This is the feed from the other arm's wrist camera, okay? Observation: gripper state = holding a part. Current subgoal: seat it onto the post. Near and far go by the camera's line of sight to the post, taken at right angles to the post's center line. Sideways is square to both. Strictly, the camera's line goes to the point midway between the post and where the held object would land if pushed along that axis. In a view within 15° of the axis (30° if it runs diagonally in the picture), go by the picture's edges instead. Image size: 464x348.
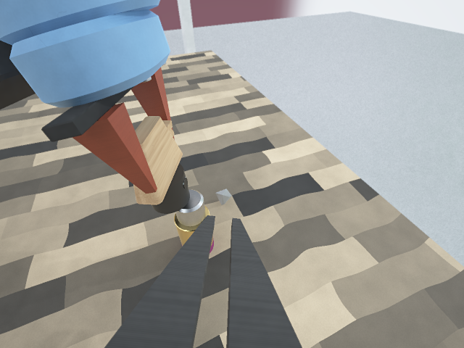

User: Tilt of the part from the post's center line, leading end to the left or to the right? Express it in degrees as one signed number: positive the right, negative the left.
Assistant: 3
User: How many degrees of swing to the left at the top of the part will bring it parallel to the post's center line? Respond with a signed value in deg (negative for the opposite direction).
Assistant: -3
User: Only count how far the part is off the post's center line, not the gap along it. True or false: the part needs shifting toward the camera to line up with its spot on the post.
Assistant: True
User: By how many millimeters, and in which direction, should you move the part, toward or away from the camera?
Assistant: 4.8 mm toward the camera
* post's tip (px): (188,199)
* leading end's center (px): (171,198)
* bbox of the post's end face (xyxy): [175, 189, 200, 209]
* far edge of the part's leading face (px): (168,186)
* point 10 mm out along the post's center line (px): (186,190)
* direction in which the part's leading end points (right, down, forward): [0.07, 0.72, 0.69]
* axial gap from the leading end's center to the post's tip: 1.0 mm
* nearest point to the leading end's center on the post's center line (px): (187,198)
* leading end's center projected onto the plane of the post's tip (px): (171,199)
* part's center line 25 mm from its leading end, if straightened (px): (164,176)
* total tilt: 3 degrees
